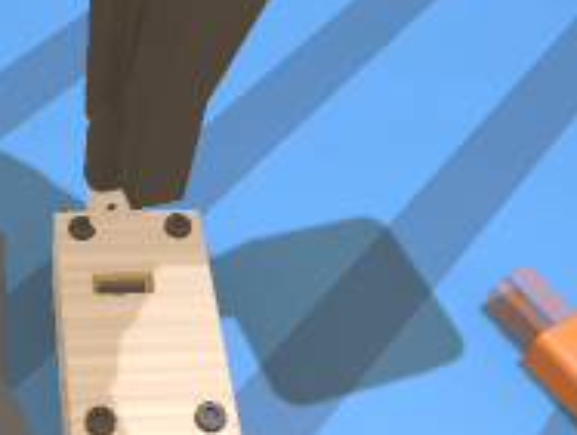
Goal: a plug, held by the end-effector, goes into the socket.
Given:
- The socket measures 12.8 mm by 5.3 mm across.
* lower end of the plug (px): [117, 214]
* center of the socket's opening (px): [122, 283]
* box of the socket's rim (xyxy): [91, 272, 155, 294]
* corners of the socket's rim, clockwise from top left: [91, 274], [152, 272], [155, 293], [93, 294]
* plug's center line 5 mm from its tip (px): [119, 198]
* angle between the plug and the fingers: 0 degrees
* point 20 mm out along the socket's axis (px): [131, 221]
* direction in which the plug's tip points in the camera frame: [-0.06, 0.67, 0.74]
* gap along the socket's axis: 12.2 mm
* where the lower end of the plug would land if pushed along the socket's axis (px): [112, 251]
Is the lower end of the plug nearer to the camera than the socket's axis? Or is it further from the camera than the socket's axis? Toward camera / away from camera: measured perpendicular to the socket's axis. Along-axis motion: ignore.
further
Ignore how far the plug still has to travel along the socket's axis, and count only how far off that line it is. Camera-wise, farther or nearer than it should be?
Farther
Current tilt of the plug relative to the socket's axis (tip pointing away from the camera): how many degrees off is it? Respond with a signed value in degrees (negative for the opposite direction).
0
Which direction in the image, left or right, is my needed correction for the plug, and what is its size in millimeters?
Right, 2.9 mm
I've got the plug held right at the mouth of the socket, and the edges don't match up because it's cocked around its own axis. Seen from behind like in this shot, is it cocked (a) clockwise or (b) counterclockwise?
b
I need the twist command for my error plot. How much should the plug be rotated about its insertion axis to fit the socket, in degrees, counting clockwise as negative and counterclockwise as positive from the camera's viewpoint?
-15°
